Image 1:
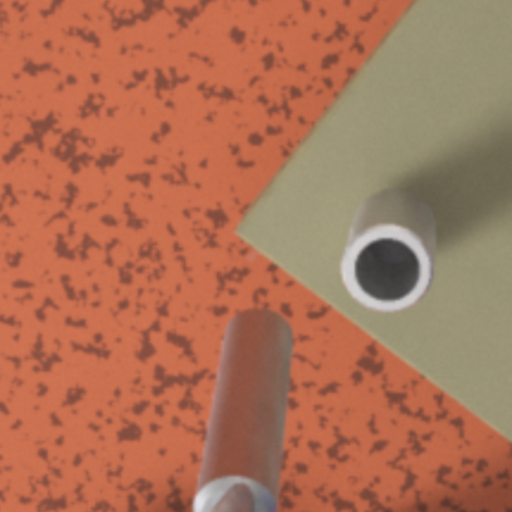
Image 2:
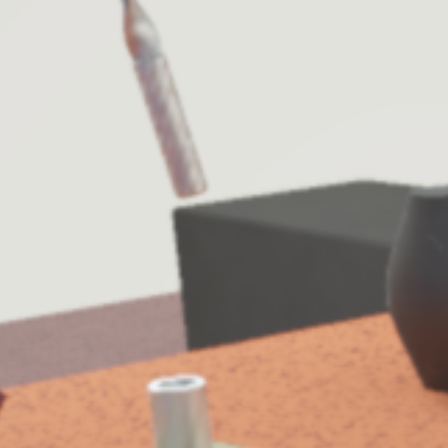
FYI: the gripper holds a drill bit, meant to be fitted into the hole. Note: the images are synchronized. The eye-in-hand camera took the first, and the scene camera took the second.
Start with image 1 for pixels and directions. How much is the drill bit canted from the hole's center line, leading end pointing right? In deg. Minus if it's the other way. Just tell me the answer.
-6
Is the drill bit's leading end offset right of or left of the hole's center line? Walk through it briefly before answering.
Leading end at [259, 333], hole at [387, 269]
Gap along the axis ≈ 37.0 mm
Pushed straight in, it lands at [300, 230]
Its miss has a component of 94.2 px left
Scale that way ≈ 7.8 px/mm
Offset = 94.2 / 7.8 = 12.1 mm
Answer: left
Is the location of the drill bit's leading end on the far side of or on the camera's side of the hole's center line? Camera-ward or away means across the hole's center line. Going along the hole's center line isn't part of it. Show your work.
Image 1: leading end at [259, 333], hole at [387, 269]
Image 2: leading end at [193, 195], hole at [176, 383]
Let g be the gap along the axis, d the offset away from image 1's camera, and s the offset to the right in image 1
s ≈ -12.1 mm
In image 1 it looks 8.7 mm out along the axis: 0.32 g + 0.94 d + 0.1 s = 8.7
In image 2 it looks 38.1 mm out along the axis: 0.98 g + 0.11 d - 0.19 s = 38.1
Solving: g = 36.8 mm, d = -2.0 mm
Answer: camera's side
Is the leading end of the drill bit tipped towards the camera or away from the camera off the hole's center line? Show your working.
Leading end at [259, 333]
20 mm back along its center line: [243, 452]
If it were straight, that would be at [227, 413]
The difference has a component of 34.8 px away from the camera
At about 10.27 px/mm, that's 34.8 / 10.27 = 3.4 mm
Its rear end leans asin(3.4 / 20) = 10° that way, so its leading end points towards the camera
Answer: towards
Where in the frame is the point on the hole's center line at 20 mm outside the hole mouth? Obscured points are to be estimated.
[377, 324]
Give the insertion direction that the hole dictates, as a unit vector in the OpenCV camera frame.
[0.05, -0.22, 0.97]
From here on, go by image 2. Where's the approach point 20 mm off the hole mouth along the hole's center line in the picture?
[165, 287]
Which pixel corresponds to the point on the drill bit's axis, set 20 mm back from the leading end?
[161, 99]
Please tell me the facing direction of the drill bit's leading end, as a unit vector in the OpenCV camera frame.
[0.26, 0.91, 0.33]
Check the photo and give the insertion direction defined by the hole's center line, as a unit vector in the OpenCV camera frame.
[0.06, 0.95, 0.29]
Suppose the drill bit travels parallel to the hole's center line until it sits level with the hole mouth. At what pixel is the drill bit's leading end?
[213, 369]
